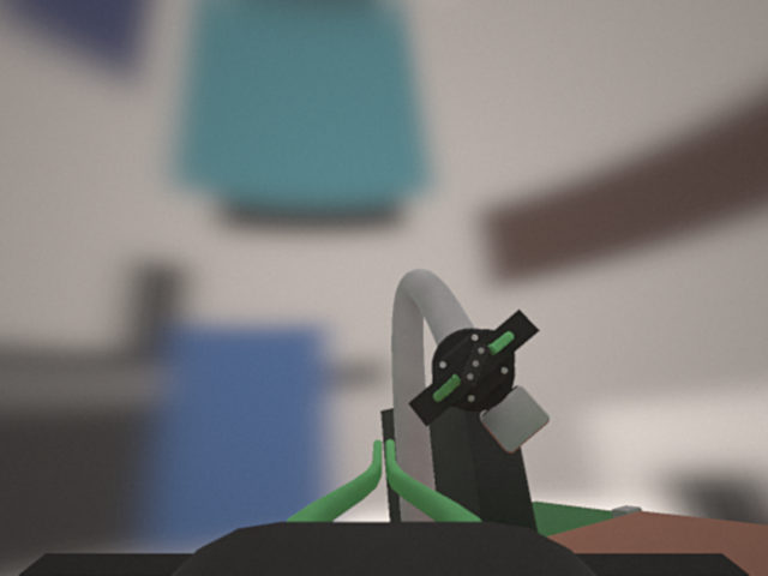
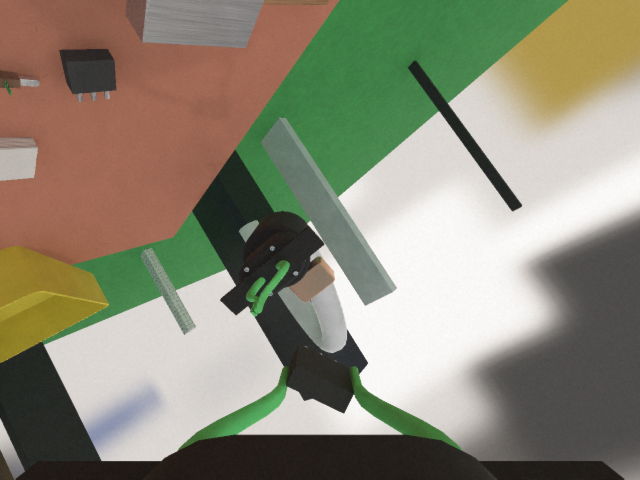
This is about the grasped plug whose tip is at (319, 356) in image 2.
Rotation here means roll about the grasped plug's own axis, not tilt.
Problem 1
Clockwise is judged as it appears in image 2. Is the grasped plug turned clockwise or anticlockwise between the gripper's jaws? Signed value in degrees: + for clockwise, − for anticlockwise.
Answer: +26
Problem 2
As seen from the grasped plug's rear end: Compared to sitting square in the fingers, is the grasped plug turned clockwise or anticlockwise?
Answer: Clockwise
